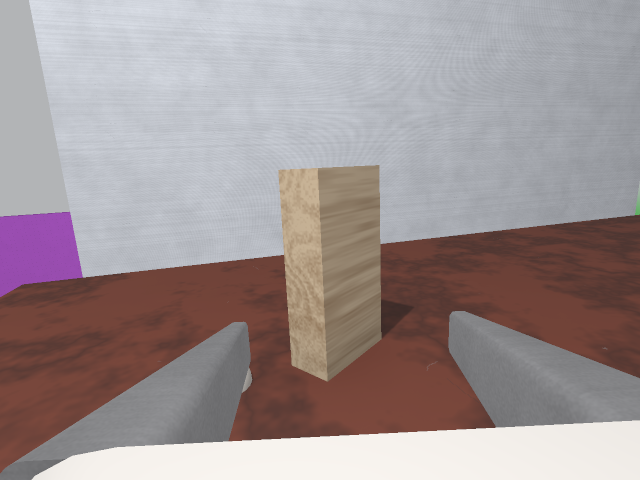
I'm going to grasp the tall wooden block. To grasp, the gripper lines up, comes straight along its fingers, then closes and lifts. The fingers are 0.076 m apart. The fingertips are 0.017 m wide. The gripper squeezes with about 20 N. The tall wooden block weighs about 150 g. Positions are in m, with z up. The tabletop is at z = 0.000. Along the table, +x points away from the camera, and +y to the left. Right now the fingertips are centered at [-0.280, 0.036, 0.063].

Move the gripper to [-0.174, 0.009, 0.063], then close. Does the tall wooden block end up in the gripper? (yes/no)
no
